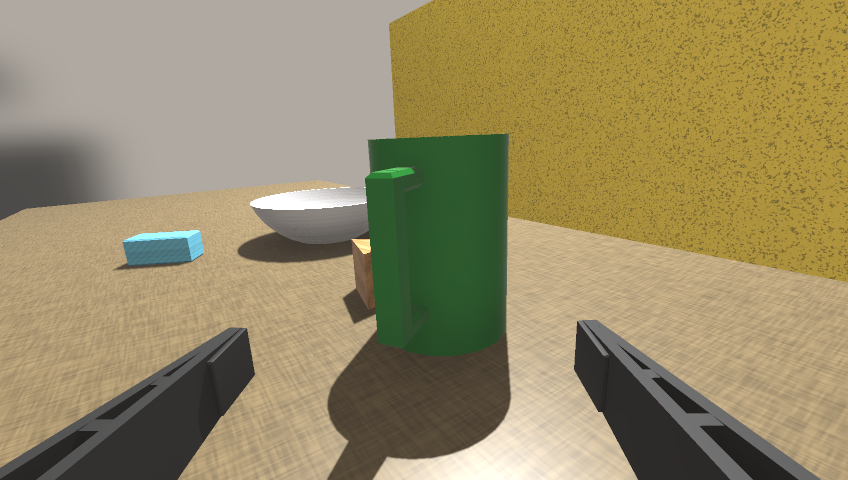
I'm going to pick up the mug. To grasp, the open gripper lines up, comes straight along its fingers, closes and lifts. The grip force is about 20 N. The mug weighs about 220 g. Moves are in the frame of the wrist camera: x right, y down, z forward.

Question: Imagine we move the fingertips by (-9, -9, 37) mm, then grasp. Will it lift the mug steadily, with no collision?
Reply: No

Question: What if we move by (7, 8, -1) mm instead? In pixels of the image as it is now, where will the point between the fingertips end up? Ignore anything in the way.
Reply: (433, 376)

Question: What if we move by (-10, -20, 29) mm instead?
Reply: (384, 269)

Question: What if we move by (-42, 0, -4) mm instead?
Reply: (257, 352)

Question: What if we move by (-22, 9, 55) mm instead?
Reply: (362, 333)

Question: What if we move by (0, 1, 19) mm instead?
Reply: (412, 335)

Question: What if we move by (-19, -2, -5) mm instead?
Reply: (337, 347)

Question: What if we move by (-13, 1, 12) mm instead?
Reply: (371, 339)

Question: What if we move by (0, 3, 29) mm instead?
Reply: (412, 333)
